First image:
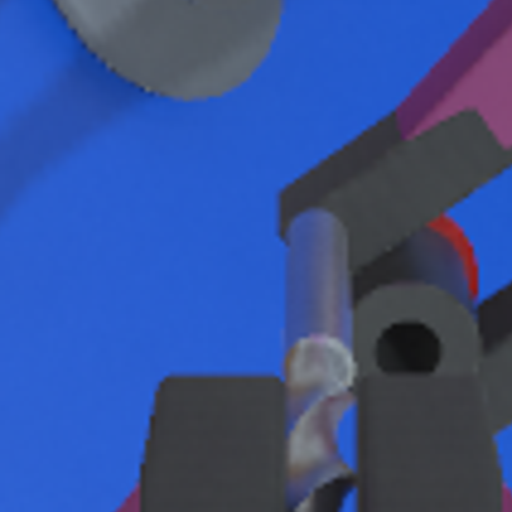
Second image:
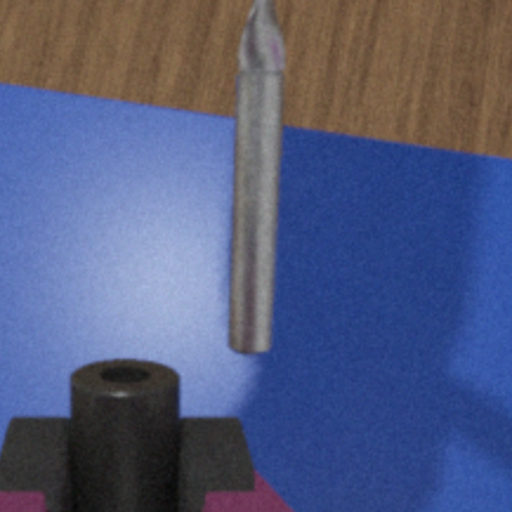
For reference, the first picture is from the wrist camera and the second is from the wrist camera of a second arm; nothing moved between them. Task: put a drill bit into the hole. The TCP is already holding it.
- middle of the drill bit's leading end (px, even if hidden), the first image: [316, 236]
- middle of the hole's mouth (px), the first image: [408, 352]
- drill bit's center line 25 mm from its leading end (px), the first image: [317, 319]
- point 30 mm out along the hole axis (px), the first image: [421, 465]
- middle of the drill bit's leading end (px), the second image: [249, 349]
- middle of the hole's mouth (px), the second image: [124, 374]
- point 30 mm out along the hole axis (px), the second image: [124, 165]
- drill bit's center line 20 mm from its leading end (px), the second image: [255, 210]
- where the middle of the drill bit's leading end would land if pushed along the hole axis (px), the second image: [248, 376]
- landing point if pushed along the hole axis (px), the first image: [316, 225]

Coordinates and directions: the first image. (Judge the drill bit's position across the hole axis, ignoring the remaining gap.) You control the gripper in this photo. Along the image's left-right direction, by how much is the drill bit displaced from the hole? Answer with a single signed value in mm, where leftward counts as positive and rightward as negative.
+9.0 mm

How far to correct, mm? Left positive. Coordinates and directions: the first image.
-9.0 mm

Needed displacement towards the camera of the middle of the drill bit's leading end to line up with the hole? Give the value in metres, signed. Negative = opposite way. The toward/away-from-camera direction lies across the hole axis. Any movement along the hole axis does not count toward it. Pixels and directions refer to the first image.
-0.0154

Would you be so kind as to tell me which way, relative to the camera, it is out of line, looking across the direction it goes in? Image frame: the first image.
Toward the camera

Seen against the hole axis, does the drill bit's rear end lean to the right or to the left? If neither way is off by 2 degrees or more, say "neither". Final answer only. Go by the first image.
neither

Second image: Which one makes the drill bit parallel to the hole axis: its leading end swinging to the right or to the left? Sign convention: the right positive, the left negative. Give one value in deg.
0
